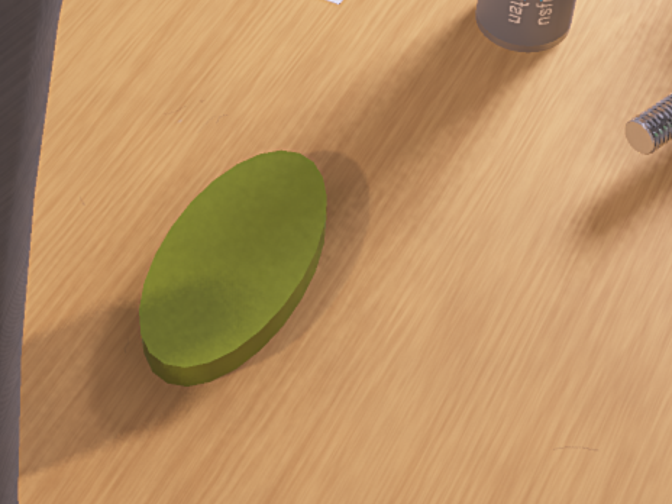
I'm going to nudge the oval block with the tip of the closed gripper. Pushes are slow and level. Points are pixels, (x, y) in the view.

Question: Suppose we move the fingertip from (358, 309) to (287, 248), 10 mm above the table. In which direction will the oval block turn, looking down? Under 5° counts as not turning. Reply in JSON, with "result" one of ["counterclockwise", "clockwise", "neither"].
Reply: {"result": "counterclockwise"}
